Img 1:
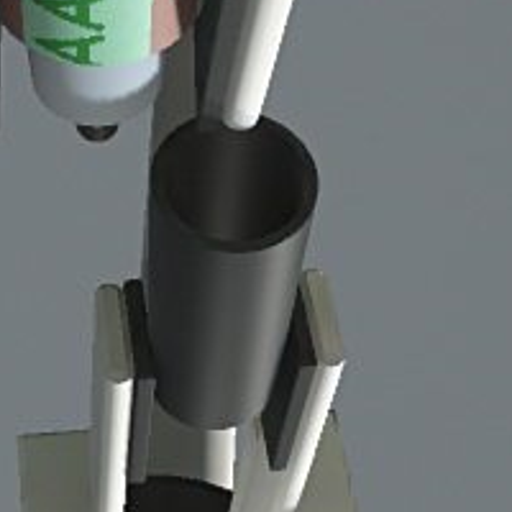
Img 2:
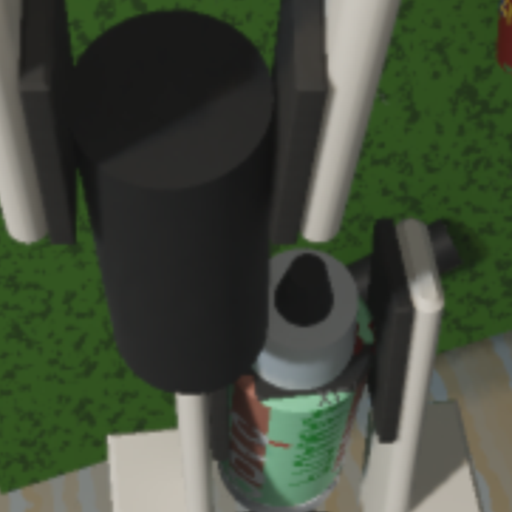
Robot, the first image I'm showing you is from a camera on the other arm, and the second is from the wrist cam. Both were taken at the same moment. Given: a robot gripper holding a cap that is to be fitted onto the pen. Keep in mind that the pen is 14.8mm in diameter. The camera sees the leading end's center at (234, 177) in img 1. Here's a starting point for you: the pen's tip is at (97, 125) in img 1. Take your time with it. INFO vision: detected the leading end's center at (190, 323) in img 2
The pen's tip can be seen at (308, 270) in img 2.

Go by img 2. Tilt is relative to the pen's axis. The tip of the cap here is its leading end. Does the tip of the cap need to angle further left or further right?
Further left
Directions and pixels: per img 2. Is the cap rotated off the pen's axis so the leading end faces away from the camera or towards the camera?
towards
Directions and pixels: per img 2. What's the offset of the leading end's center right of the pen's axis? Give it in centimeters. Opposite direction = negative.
-1.32
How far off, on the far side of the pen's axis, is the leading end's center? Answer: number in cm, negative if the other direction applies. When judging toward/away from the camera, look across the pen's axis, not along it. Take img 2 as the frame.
-0.81
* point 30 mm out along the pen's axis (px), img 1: (97, 269)
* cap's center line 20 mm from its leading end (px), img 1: (223, 268)
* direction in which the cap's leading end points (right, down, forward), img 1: [-0.02, -0.54, -0.84]
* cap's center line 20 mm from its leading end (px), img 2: (183, 245)
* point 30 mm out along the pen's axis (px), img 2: (326, 151)
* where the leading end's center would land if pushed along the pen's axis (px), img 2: (190, 328)
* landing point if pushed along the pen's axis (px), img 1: (235, 168)
